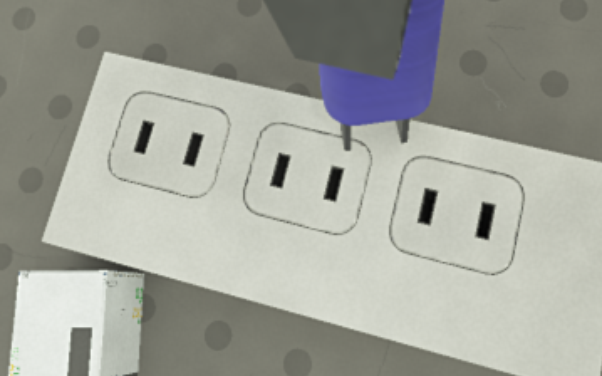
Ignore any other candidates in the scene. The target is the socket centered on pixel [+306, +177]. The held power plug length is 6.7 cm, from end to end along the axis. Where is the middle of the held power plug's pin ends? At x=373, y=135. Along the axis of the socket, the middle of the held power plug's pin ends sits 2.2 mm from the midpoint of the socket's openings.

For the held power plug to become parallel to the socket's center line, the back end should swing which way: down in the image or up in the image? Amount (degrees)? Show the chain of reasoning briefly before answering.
Tip at x=373, y=135
20 mm back along its center line: x=375, y=85
If it were straight, that would be at x=364, y=117
The difference has a component of 33.5 px up in the image
At about 4.79 px/mm, that's 33.5 / 4.79 = 7.0 mm
Its back end leans asin(7.0 / 20) = 20° that way, so its tip points down in the image
Answer: down, 20°

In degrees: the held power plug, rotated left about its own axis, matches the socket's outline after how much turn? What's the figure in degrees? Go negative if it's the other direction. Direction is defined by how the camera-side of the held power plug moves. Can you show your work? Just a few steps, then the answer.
Across its tip, its midline runs from x=342, y=140 to x=404, y=131
Matched to the socket, that would run from x=343, y=128 to x=404, y=143
So it's rolled about 25° right
Answer: +25

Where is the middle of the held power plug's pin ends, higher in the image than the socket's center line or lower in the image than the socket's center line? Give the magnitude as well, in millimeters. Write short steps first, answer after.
Tip at x=373, y=135, socket at x=306, y=177
Gap along the axis ≈ 2.2 mm
Pushed straight in, it lands at x=374, y=137
Its miss has a component of 37.8 px up in the image
Scale that way ≈ 4.39 px/mm
Offset = 37.8 / 4.39 = 8.6 mm
Answer: higher, 8.6 mm

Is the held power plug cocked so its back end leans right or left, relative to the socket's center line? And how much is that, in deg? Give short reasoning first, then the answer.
Tip at x=373, y=135
20 mm back along its center line: x=375, y=85
If it were straight, that would be at x=364, y=117
The difference has a component of 10.9 px right
At about 4.89 px/mm, that's 10.9 / 4.89 = 2.2 mm
Its back end leans asin(2.2 / 20) = 6° that way, so its tip points left
Answer: right, 6°

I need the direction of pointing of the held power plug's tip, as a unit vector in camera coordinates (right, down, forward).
[0.03, 0.61, 0.79]
